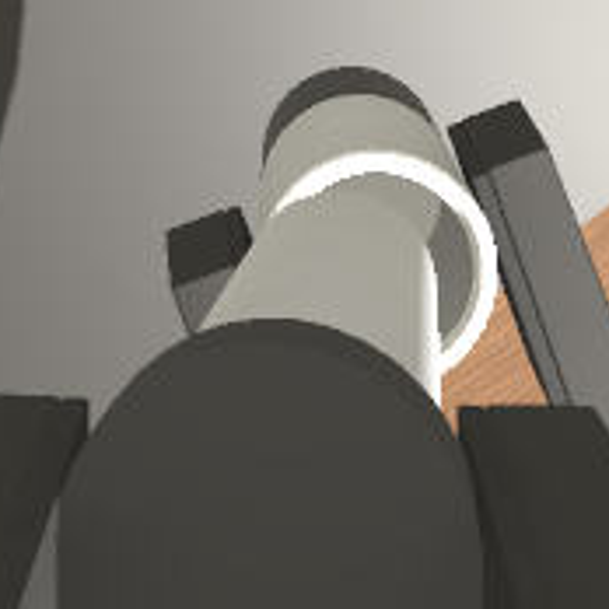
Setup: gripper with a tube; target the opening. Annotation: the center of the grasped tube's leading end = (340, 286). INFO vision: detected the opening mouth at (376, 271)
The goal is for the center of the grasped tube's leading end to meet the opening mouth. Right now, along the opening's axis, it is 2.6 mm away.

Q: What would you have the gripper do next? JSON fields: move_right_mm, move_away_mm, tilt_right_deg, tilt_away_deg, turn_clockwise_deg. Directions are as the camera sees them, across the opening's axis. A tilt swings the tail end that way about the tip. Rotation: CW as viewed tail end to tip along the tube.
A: {"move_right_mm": 5.1, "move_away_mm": -0.5, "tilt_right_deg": 4, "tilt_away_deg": 6, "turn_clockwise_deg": 0}
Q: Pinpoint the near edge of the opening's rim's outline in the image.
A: (359, 174)
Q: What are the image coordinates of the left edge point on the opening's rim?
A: (280, 287)
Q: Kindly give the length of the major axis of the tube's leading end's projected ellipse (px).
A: 178 px
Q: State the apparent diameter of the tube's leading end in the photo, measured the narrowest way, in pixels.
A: 171 px
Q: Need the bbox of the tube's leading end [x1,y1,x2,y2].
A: [254, 198, 426, 375]
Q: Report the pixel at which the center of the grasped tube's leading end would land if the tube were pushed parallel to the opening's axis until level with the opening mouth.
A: (339, 281)
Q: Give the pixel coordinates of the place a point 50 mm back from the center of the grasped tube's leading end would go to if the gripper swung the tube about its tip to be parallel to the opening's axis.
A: (358, 424)
